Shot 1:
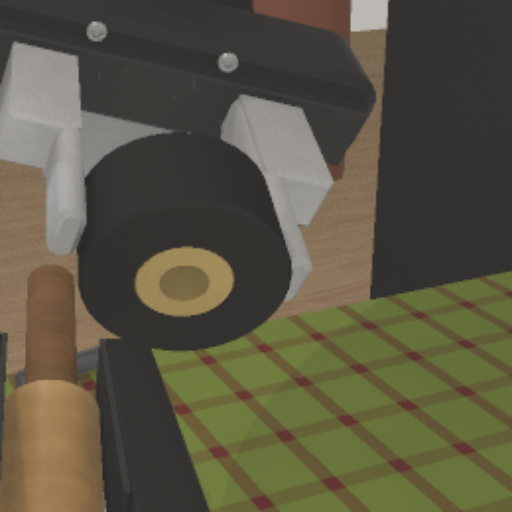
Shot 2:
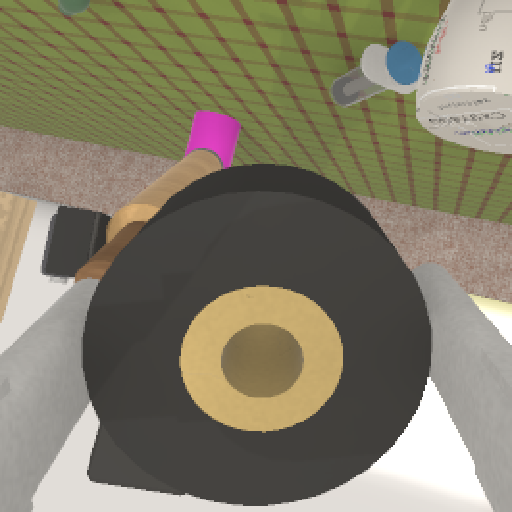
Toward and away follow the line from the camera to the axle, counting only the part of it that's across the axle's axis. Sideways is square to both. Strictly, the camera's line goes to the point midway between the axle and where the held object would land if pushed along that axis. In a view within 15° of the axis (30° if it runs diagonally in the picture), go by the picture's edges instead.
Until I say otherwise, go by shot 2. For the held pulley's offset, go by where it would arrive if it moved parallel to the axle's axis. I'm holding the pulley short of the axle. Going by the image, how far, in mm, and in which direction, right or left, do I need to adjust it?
23 mm, left
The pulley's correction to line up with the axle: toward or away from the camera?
Away
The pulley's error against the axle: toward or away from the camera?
Toward
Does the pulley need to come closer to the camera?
No.
